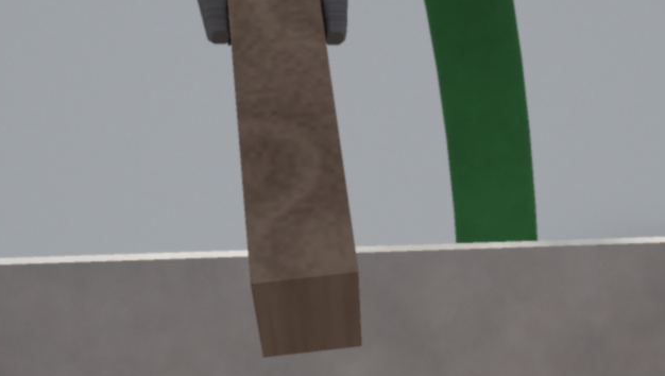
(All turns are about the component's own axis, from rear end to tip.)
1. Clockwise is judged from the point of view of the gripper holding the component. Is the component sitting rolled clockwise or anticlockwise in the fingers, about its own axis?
Clockwise
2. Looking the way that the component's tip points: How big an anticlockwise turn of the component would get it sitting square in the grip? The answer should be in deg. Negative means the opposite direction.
9.2
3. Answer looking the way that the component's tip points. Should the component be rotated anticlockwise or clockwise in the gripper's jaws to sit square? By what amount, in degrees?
9.2° anticlockwise
